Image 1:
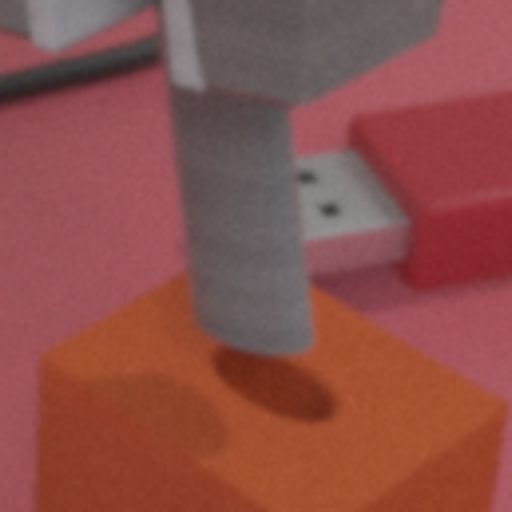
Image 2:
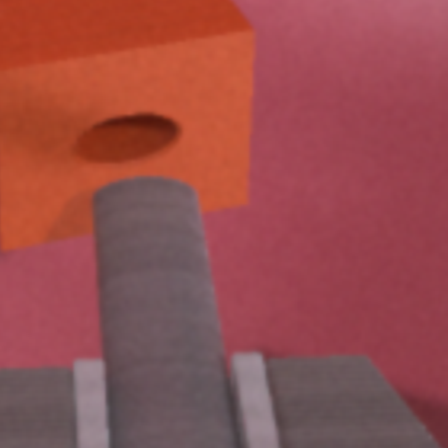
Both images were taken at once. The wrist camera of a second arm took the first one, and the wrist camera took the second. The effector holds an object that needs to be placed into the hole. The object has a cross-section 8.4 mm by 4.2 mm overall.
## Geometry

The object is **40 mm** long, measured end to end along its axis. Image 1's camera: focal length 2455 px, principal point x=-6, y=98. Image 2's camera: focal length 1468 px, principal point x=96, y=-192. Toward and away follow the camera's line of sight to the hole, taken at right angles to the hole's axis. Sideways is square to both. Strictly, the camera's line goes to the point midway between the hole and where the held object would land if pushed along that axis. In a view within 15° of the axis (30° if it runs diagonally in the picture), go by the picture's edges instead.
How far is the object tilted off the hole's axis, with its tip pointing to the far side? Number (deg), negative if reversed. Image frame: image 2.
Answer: 5
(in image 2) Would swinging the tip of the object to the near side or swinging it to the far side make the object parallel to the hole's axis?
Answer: Near side
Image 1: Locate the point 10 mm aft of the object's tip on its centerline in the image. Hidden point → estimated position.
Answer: x=235, y=170
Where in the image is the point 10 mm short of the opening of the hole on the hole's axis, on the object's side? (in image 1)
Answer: x=286, y=240
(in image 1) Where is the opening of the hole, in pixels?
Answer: x=272, y=378
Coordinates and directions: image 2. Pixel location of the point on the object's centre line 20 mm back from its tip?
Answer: x=167, y=390
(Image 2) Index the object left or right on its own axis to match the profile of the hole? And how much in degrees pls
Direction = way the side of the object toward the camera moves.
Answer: 0 deg
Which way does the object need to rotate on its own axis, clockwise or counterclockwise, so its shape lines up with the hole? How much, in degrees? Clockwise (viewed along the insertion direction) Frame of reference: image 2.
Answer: 0 deg
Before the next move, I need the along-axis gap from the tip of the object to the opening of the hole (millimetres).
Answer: 4.7 mm
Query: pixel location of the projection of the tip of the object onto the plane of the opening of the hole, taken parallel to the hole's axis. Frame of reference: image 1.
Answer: x=247, y=393
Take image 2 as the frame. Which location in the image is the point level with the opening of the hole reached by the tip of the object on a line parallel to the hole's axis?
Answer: x=126, y=162
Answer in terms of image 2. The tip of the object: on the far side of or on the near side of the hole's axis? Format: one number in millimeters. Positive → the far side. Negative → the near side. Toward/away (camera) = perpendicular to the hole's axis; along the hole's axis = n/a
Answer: 1.9
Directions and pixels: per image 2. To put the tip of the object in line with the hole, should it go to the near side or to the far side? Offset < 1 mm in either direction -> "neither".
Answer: Near side
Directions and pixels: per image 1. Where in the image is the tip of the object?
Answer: x=253, y=329
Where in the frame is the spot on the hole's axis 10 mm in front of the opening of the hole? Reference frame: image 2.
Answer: x=167, y=218
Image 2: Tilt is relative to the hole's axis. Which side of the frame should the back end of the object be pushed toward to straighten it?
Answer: Right
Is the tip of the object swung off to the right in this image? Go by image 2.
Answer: Yes.
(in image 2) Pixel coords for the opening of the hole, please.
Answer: x=127, y=141
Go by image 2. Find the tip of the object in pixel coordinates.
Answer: x=144, y=198
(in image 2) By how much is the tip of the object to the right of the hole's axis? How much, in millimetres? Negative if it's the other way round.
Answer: -0.8
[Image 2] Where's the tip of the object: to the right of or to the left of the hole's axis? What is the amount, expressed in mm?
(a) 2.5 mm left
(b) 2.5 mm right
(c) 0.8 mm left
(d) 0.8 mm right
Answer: c
